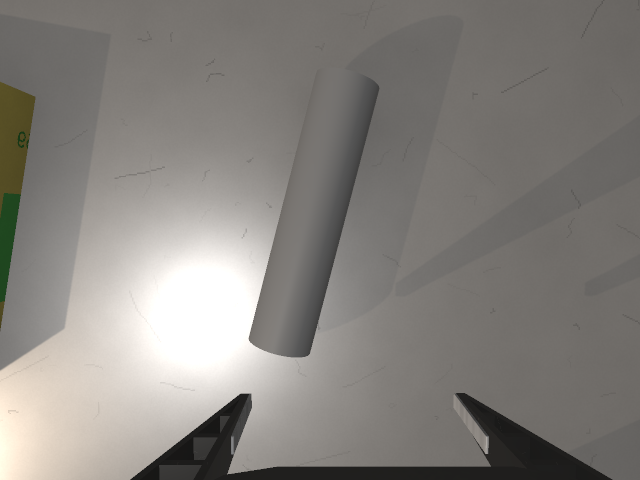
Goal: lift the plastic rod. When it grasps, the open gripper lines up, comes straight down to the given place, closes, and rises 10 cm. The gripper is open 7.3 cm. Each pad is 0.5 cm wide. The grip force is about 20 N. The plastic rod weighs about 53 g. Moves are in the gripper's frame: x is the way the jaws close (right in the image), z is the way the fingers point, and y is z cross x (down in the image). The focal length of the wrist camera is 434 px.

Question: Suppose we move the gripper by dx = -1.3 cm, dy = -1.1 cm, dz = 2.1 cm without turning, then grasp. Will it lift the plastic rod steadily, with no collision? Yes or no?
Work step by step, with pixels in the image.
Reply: Open fingertips: [227, 353] and [405, 352]
Their height above the table: 1.4 cm
Way in: clear.
The fingers overlap it by 1.2 cm from their tips.
They meet a corner or a slope.
That's too steep for friction to hold.
Answer: No

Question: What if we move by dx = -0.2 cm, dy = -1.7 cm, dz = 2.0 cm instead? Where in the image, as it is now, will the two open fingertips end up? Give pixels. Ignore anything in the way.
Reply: [253, 338] and [433, 338]

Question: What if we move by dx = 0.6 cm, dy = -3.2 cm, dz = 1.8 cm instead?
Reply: [273, 303] and [455, 302]
